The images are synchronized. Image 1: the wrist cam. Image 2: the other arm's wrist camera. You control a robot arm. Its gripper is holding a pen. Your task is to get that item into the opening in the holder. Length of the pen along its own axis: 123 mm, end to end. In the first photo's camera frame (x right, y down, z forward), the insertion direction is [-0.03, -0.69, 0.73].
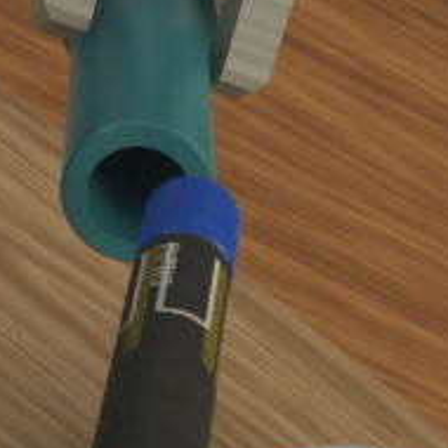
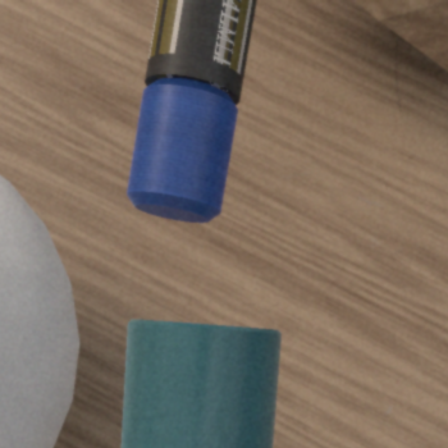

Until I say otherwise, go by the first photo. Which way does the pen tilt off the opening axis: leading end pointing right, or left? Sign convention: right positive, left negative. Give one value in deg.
6

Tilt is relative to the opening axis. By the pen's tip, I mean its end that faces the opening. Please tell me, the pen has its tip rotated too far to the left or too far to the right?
Too far to the right.

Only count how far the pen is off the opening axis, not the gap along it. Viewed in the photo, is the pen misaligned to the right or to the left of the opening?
Right

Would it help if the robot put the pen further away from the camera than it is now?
Yes

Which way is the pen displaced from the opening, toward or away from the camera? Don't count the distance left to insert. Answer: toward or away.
toward

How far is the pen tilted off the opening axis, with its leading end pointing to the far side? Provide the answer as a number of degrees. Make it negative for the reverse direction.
0

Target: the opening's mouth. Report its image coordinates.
[138, 195]

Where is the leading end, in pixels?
[193, 215]

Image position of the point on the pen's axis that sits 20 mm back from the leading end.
[174, 320]

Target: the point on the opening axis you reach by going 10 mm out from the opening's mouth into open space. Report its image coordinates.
[138, 242]

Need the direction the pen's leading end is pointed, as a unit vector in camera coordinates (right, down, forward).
[0.08, -0.68, 0.73]

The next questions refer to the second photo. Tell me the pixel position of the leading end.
[172, 213]

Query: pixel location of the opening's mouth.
[205, 324]

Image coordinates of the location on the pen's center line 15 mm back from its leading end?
[197, 64]

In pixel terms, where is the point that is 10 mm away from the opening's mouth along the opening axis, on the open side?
[211, 231]

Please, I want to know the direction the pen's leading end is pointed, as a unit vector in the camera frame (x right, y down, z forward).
[-0.17, 0.98, 0.10]

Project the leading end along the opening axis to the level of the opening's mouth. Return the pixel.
[165, 321]

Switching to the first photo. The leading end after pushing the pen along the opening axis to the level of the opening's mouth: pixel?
[191, 165]
